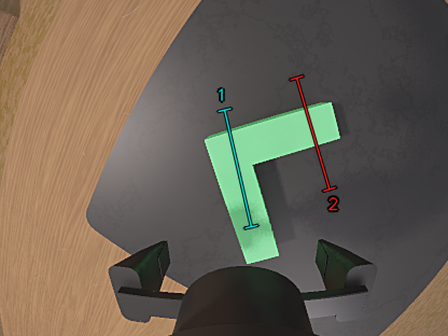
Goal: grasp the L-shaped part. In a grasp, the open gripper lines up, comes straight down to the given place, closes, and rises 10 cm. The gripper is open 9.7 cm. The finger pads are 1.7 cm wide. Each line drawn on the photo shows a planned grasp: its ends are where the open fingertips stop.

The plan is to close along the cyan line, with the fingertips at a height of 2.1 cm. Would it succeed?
No.
